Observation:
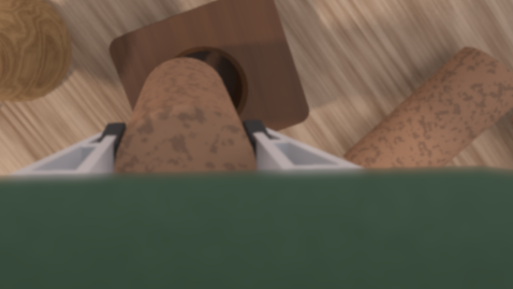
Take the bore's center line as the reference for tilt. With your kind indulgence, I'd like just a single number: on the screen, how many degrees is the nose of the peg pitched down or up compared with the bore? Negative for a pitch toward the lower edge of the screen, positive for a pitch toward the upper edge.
+2.0°
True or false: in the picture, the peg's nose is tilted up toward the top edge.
True
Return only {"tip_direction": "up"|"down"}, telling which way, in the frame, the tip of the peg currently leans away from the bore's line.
{"tip_direction": "up"}
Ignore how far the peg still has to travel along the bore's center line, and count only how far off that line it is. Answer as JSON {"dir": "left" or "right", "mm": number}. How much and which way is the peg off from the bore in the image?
{"dir": "left", "mm": 7.8}
